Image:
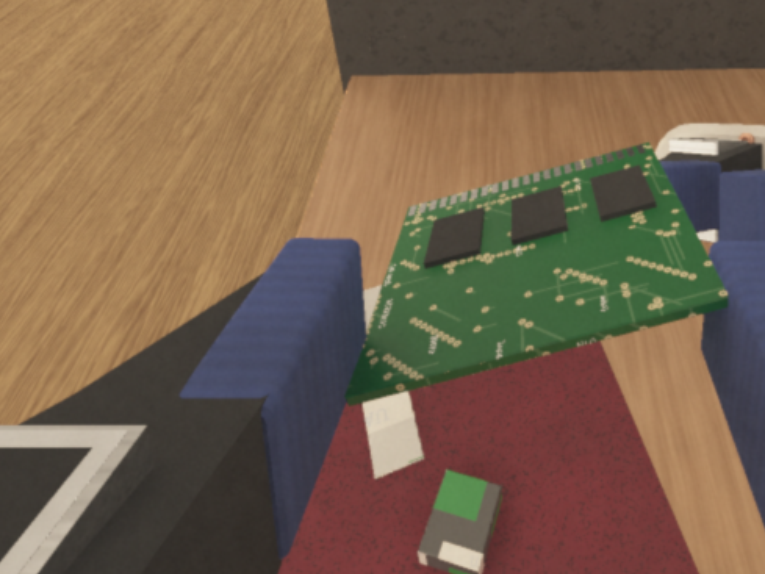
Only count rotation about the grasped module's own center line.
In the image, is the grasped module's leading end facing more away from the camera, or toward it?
Away

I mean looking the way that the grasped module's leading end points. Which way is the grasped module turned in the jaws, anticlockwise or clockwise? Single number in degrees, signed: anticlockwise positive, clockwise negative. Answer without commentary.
16
